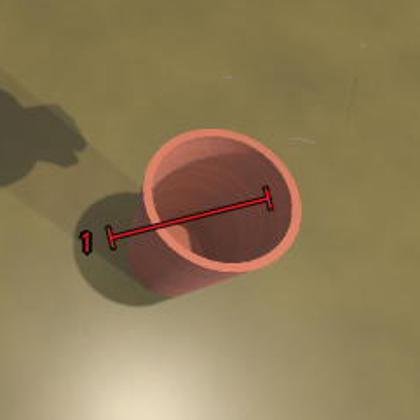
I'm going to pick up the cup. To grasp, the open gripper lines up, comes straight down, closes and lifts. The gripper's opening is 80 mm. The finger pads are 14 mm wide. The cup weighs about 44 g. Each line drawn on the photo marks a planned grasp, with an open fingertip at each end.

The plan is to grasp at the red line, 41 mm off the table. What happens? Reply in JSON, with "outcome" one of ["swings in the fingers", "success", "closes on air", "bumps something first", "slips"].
{"outcome": "success"}
